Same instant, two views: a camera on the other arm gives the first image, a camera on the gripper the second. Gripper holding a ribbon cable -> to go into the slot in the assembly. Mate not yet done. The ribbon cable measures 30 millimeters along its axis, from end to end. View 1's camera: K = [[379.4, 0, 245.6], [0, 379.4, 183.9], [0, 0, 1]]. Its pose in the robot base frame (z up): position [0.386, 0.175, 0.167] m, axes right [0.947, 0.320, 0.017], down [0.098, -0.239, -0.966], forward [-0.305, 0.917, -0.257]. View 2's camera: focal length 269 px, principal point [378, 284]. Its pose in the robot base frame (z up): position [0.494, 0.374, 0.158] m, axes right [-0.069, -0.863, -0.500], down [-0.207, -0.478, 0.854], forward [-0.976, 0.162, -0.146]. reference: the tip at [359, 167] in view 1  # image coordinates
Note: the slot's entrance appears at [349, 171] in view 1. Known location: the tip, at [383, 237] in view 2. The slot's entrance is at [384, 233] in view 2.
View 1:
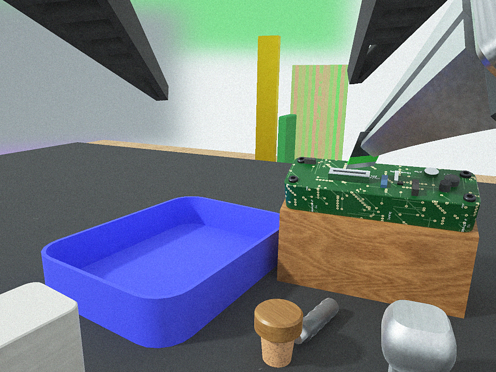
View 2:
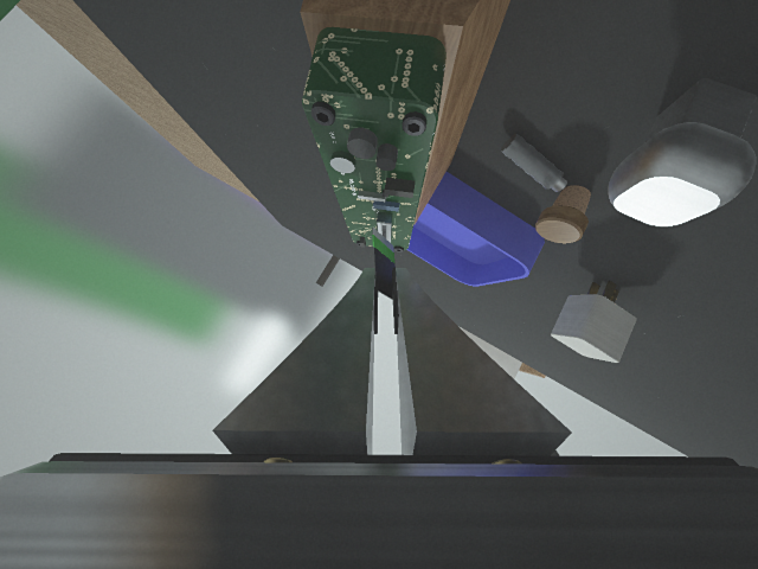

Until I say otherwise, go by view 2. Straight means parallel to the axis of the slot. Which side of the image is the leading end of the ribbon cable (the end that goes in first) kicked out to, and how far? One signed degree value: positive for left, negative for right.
12°

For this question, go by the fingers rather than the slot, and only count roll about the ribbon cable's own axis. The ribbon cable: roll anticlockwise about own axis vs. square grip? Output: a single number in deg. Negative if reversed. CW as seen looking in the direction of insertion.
+32

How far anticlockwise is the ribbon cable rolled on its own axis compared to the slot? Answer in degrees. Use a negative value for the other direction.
+31

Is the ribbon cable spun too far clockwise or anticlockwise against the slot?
anticlockwise

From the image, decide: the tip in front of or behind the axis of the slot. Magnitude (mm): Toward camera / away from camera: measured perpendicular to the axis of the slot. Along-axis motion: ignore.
In front, 5.9 mm

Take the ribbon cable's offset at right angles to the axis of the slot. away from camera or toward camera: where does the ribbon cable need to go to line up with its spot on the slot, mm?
away from camera, 5.9 mm

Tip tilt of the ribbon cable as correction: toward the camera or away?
As correction, the tip should be tilted 16° toward the camera.

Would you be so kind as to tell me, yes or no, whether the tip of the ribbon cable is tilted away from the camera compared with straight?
Yes
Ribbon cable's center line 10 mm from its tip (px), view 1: [364, 155]
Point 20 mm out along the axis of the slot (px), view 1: [350, 142]
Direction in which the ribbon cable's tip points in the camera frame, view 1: [-0.06, 0.61, 0.79]
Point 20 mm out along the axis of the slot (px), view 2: [377, 274]
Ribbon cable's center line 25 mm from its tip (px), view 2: [387, 287]
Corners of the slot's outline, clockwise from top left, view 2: [381, 225], [385, 225], [386, 240], [382, 240]
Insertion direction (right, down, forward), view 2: [0.16, -0.97, 0.18]
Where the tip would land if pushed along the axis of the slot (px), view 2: [384, 228]
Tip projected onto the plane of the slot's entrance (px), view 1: [359, 172]
